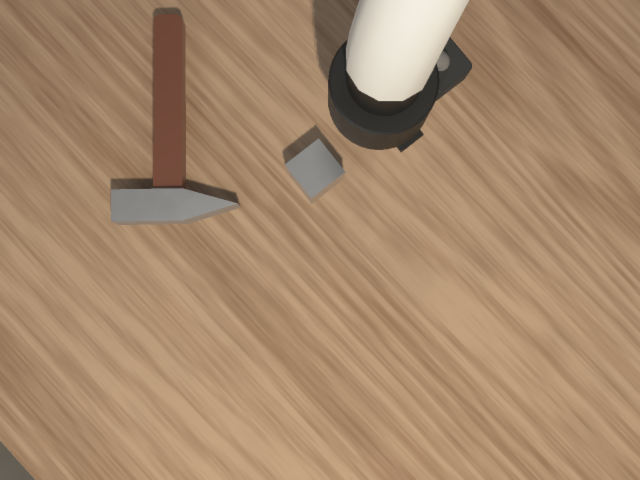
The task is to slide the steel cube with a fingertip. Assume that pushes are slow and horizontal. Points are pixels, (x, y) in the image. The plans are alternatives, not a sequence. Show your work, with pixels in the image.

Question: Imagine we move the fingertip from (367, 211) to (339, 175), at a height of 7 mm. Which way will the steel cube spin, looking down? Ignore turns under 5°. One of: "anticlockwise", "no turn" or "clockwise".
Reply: Center of mass: (315, 171)
Looking along the push, its line passes 16 mm right of the center of mass.
Pushing on the right turns it counterclockwise.
Answer: anticlockwise

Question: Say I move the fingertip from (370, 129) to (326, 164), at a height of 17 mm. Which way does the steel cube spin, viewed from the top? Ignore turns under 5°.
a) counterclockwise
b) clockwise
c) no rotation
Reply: Center of mass: (315, 171)
The line of the push goes through the center of mass.
That leaves almost no lever to turn it.
Answer: c

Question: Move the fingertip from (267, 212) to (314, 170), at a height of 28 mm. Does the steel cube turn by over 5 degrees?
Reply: Center of mass: (315, 171)
The line of the push goes through the center of mass.
That leaves almost no lever to turn it.
Answer: No.

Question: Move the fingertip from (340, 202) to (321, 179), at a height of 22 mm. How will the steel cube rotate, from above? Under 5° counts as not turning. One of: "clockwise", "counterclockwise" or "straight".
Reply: Center of mass: (315, 171)
The line of the push goes through the center of mass.
That leaves almost no lever to turn it.
Answer: straight

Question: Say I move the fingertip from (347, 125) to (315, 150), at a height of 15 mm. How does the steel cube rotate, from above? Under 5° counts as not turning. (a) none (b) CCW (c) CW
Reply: Center of mass: (315, 171)
Looking along the push, its line passes 16 mm right of the center of mass.
Pushing on the right turns it counterclockwise.
Answer: b

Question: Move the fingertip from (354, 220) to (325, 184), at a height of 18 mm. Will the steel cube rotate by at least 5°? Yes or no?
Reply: Center of mass: (315, 171)
The line of the push goes through the center of mass.
That leaves almost no lever to turn it.
Answer: No
